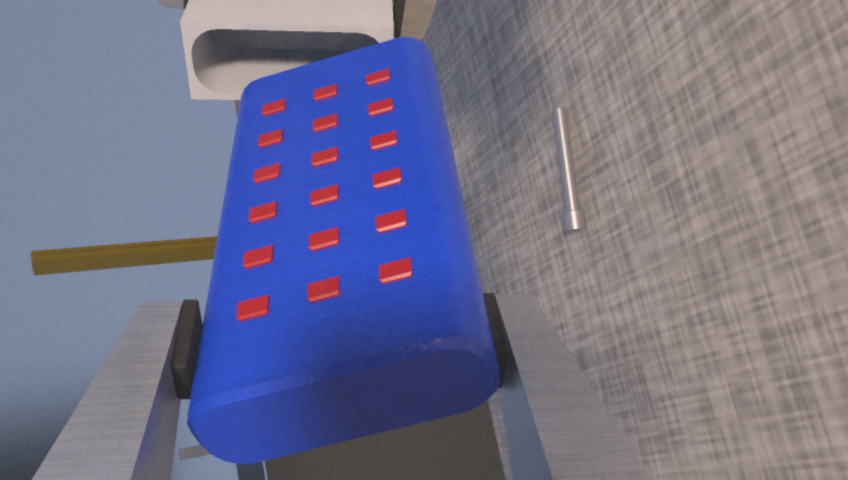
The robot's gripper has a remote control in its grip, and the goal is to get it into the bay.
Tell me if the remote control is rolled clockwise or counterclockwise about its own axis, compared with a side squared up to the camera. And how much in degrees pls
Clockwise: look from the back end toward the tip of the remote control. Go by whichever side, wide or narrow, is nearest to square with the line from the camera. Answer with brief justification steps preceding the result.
Across its tip, its midline runs from (250, 112) to (428, 61)
Square to the camera, that would run from (243, 86) to (431, 87)
So it's rolled about 18° counterclockwise
Answer: counterclockwise, 18 degrees
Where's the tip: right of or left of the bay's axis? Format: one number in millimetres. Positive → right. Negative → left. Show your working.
Tip at (338, 87), bay at (290, 64)
Gap along the axis ≈ 11.4 mm
Pushed straight in, it lands at (340, 64)
Its miss has a component of 49.8 px right
Scale that way ≈ 4.18 px/mm
Offset = 49.8 / 4.18 = 11.9 mm
Answer: 11.9
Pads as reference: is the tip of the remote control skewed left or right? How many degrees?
0 degrees
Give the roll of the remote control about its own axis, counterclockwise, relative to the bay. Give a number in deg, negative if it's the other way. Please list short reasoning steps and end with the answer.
Across its tip, its midline runs from (250, 112) to (428, 61)
Matched to the bay, that would run from (243, 86) to (431, 87)
So it's rolled about 18° counterclockwise
Answer: 18
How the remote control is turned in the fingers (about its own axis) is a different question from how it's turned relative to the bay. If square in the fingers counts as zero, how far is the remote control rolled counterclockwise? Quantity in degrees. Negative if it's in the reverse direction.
18
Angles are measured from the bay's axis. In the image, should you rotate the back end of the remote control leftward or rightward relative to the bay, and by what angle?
Leftward, 2°
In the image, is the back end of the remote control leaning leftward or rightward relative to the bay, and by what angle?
Rightward, 2°
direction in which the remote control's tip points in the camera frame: [-0.09, -0.64, 0.76]
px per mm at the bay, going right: 4.2
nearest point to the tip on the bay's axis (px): (286, 87)
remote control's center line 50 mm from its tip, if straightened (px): (330, 220)
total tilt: 2 degrees
